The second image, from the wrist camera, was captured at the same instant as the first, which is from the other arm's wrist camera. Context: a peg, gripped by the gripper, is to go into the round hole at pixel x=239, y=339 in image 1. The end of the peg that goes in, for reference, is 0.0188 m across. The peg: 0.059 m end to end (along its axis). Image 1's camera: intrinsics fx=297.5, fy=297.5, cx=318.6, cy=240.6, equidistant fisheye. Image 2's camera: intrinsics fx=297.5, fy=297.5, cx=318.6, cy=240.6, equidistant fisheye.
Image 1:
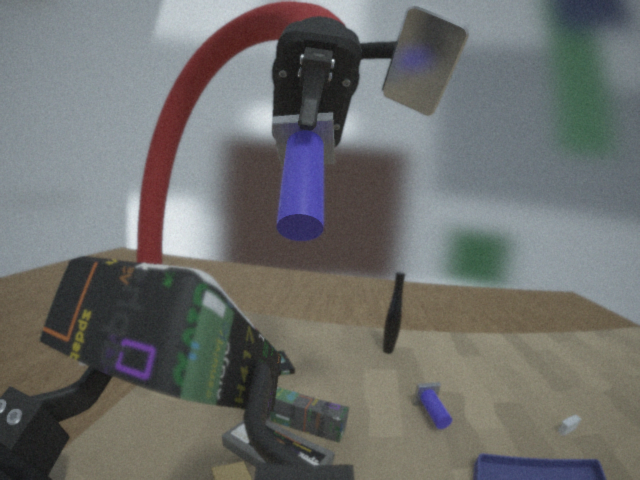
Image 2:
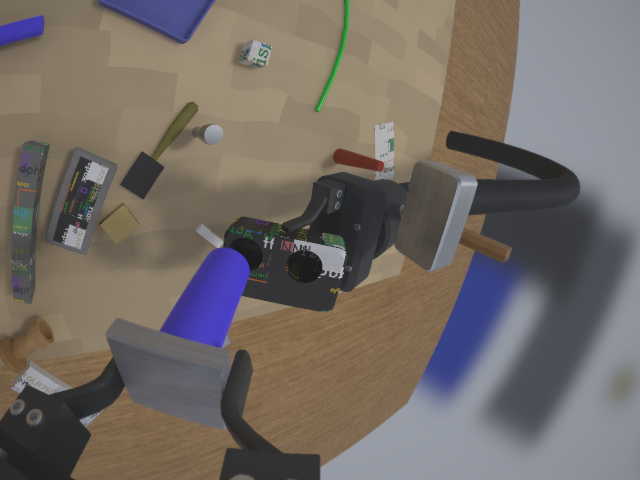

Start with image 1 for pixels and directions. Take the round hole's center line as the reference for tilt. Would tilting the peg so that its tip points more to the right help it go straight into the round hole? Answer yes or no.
no
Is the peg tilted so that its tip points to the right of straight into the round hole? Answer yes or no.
yes
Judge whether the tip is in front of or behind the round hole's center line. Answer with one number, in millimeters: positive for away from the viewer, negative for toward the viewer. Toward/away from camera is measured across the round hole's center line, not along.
-6.8
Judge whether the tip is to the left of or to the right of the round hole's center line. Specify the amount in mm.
Right, 14.2 mm
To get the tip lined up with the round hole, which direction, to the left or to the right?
Left
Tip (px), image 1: (299, 228)
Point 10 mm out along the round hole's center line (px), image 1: (244, 313)
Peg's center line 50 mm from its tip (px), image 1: (304, 147)
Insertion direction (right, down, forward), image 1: [-0.10, 0.83, -0.54]
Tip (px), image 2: (227, 268)
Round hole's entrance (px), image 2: (245, 254)
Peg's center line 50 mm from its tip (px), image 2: (179, 364)
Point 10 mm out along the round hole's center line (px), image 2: (240, 262)
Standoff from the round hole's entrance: 46.5 mm
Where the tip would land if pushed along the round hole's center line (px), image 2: (252, 229)
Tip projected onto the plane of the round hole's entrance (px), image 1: (281, 344)
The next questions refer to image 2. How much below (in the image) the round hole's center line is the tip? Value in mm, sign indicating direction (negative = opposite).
-14.8
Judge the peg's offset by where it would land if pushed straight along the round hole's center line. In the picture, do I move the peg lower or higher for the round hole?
Move it lower in the picture.
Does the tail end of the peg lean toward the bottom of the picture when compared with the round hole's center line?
Yes
